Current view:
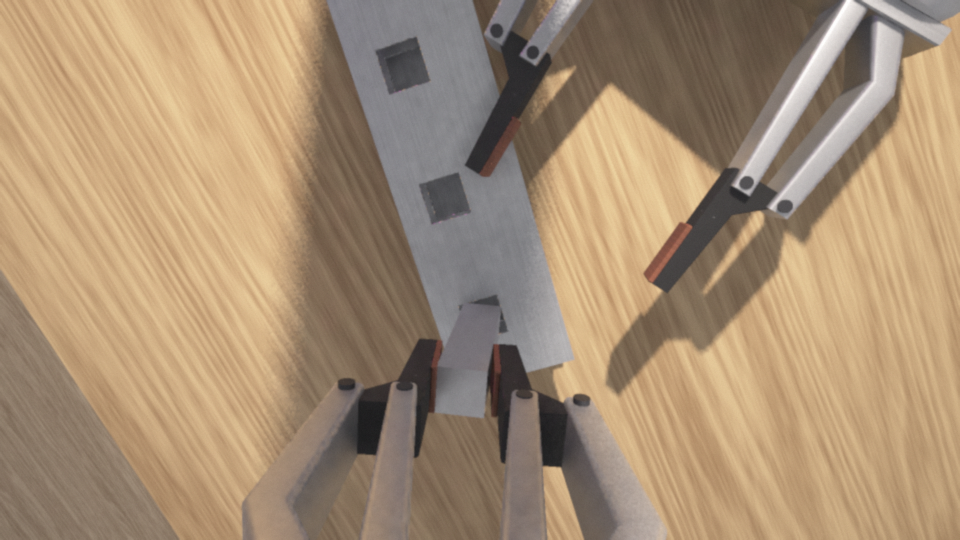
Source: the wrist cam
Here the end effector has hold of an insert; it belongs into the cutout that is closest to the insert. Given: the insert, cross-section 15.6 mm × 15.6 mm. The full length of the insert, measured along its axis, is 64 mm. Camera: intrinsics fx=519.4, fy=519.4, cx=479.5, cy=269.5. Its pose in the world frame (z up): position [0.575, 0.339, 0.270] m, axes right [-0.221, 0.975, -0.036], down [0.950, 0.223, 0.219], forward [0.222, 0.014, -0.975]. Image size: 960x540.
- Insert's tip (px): (481, 321)
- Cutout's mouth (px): (483, 318)
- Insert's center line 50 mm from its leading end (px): (466, 372)
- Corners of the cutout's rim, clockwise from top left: (458, 305), (496, 294), (507, 331), (470, 341)
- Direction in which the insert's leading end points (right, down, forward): [0.10, -0.24, 0.97]
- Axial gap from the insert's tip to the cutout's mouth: 2.7 mm
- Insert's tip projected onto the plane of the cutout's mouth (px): (481, 320)
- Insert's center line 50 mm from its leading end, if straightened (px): (476, 369)
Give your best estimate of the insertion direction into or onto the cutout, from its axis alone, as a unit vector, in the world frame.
[0.00, 0.00, -1.00]
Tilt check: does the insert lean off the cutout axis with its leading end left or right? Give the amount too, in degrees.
Right, 3.7°
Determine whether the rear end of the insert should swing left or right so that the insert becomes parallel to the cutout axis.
Right
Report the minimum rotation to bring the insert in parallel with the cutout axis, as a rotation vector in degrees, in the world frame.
[-3, -2, 0]
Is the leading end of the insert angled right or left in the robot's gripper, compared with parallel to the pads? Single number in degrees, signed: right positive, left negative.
5.6
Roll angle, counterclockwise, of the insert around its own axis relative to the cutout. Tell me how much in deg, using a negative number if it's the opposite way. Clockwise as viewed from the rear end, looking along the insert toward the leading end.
-21.1
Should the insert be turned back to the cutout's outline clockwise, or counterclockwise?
counterclockwise
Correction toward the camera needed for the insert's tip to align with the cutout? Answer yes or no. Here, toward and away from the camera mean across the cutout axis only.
Yes
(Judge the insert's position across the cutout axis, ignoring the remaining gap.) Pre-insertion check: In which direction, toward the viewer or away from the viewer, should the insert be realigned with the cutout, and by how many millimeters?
Toward the viewer, 0.7 mm
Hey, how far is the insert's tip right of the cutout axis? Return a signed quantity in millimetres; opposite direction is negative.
-0.8
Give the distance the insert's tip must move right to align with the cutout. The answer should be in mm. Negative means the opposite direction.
0.8
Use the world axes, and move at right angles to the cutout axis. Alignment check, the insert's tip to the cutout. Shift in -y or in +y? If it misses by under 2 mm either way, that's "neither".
neither
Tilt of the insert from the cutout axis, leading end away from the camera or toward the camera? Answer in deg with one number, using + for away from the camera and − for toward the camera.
-1.6
